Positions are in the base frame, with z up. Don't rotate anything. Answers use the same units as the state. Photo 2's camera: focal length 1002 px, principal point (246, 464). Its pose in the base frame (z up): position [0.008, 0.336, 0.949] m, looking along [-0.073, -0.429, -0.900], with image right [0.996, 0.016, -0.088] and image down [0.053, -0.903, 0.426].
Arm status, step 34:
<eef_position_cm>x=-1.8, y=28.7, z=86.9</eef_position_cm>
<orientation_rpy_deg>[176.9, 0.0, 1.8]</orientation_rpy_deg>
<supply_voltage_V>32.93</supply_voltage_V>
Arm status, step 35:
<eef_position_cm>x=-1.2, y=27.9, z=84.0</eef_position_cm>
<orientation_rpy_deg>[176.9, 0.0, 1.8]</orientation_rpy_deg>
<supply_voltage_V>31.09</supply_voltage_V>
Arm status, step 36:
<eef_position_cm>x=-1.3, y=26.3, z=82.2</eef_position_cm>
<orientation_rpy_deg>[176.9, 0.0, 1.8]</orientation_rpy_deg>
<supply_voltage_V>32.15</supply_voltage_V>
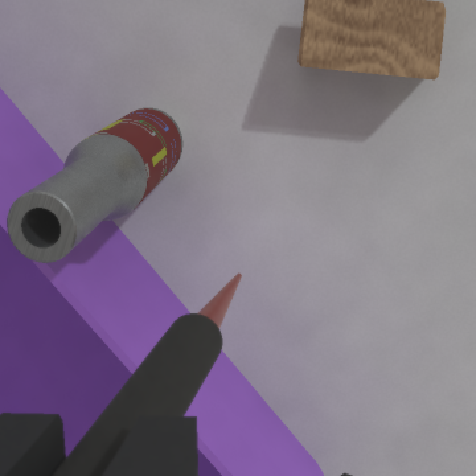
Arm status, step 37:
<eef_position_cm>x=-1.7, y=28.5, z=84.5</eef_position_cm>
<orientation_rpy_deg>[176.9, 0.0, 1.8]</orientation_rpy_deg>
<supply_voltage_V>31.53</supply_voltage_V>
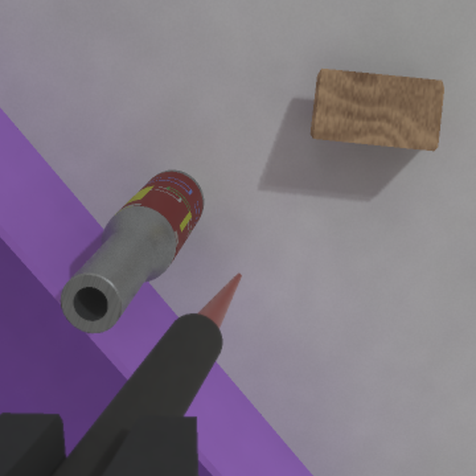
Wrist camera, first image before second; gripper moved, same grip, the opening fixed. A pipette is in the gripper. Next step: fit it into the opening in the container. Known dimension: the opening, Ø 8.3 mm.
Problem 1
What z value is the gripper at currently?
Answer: 84.5
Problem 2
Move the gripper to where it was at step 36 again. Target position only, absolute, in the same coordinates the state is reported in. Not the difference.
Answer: x=-1.3, y=26.3, z=82.2
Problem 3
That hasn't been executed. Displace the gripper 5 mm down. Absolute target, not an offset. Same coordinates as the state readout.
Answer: x=-1.7, y=28.5, z=84.0
